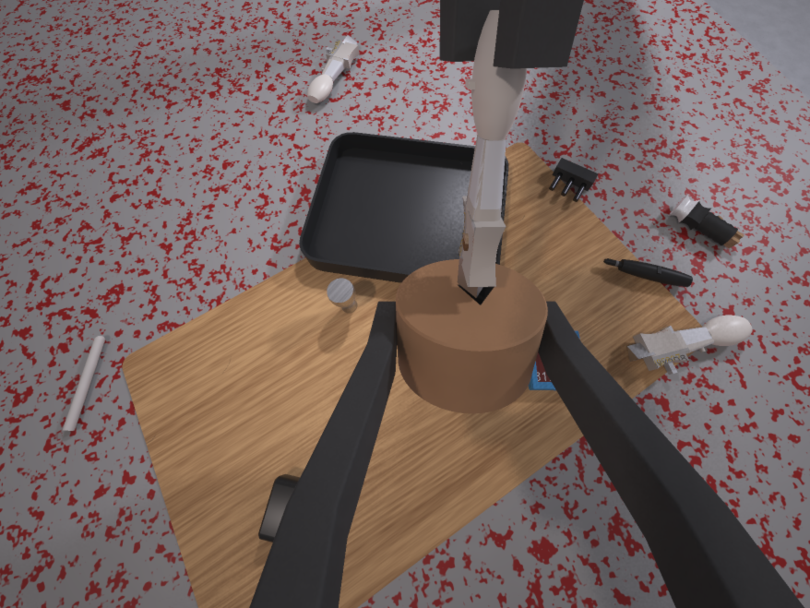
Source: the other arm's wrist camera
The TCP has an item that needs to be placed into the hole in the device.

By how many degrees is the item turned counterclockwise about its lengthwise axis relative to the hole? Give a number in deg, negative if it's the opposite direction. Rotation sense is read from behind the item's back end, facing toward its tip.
3
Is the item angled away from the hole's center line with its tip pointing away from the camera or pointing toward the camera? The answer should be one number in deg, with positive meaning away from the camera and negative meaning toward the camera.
1
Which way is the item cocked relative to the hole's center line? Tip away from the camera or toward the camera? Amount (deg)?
1 degree away
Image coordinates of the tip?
(473, 287)
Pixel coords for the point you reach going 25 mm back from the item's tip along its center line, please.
(479, 236)
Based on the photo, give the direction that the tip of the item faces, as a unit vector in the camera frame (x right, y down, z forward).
[0.00, 0.81, 0.58]
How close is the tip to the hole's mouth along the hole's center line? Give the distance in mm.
2 mm
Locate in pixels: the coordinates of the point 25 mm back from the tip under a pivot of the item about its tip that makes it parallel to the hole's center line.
(478, 236)
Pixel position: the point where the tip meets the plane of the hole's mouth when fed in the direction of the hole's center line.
(472, 291)
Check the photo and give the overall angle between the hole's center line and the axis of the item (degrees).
1
